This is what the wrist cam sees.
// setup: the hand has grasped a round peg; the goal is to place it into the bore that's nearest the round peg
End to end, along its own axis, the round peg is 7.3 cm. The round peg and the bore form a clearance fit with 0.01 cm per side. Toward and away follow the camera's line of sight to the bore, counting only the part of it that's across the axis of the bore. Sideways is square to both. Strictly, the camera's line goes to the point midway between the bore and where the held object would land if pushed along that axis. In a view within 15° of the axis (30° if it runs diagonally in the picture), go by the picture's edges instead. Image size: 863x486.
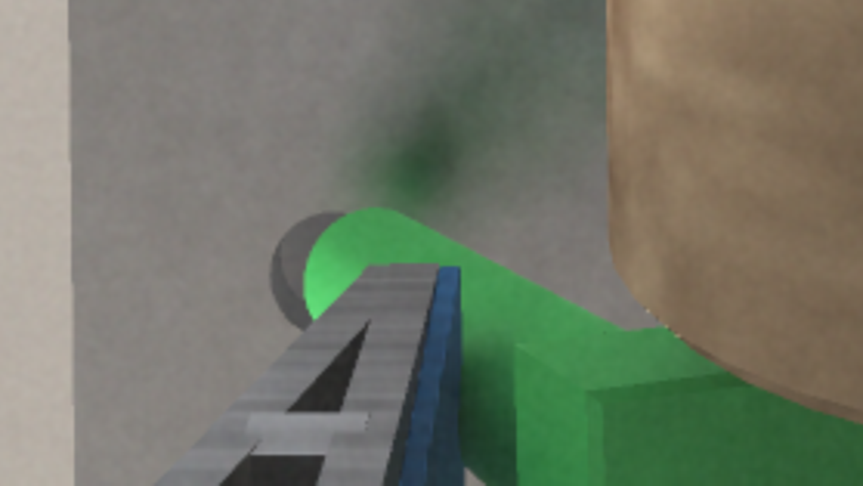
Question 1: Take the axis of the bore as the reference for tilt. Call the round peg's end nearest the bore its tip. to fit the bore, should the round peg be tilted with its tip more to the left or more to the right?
right
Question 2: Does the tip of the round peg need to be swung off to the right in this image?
Yes.
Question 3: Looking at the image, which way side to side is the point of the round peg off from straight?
Left
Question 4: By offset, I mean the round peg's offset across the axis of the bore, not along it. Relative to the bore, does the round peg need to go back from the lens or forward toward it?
Back from the lens, 5 mm.
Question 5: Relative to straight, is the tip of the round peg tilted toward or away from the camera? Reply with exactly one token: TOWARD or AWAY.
AWAY
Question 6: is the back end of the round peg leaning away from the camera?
no
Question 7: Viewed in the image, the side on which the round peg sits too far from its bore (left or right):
Right
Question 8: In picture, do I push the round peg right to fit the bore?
No
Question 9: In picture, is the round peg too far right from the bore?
Yes
